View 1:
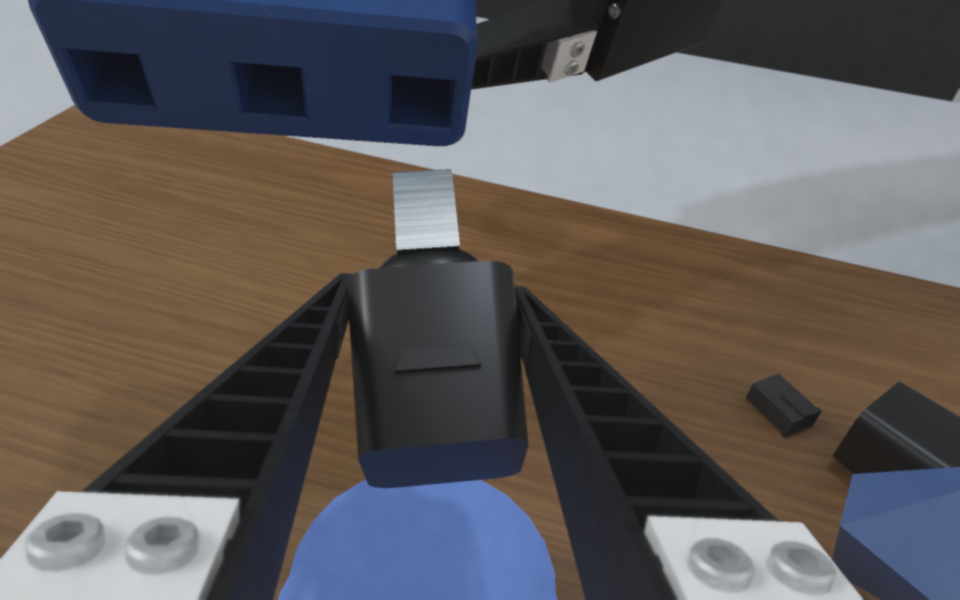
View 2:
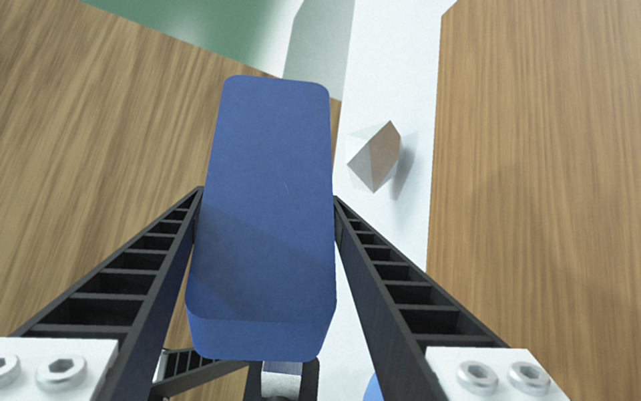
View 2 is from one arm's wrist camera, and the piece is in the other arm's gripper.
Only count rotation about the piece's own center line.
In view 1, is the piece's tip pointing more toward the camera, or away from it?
Away
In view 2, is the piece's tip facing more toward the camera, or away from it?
Toward
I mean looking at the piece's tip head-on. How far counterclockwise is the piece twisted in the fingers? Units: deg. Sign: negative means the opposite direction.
-5
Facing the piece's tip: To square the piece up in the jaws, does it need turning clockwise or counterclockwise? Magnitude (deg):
5 degrees counterclockwise
